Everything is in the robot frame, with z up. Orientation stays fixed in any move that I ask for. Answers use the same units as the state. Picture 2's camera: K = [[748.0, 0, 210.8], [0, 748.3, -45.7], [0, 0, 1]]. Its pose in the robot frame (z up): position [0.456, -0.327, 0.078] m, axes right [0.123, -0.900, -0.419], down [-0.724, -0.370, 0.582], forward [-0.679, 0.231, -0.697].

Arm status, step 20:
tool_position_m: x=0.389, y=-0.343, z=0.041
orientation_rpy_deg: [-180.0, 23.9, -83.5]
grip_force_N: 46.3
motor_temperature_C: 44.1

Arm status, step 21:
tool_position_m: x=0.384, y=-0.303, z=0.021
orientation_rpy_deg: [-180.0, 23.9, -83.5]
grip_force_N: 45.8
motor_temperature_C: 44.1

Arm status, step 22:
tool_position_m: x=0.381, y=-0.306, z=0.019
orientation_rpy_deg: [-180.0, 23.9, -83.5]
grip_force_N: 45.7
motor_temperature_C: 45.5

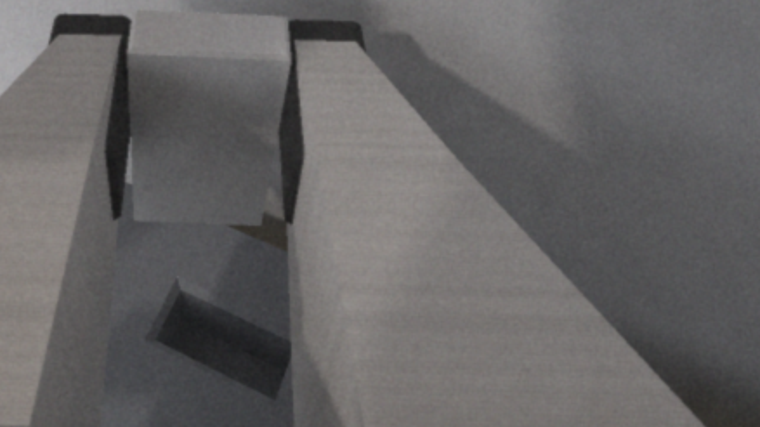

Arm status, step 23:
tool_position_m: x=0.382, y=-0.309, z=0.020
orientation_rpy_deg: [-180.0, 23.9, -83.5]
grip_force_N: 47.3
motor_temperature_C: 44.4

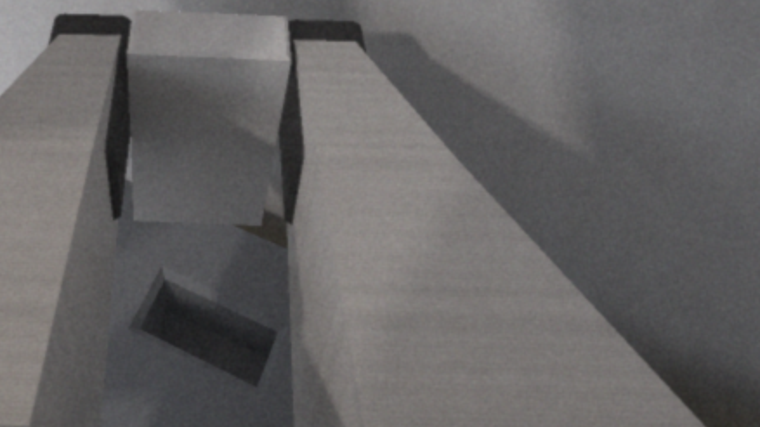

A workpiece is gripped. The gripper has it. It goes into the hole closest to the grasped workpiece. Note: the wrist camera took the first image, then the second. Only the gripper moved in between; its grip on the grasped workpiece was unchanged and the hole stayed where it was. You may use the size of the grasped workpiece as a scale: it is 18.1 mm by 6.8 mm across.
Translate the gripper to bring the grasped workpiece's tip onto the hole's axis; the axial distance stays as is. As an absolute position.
x=0.383, y=-0.314, z=0.026

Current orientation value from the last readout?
[-180.0, 23.9, -83.5]
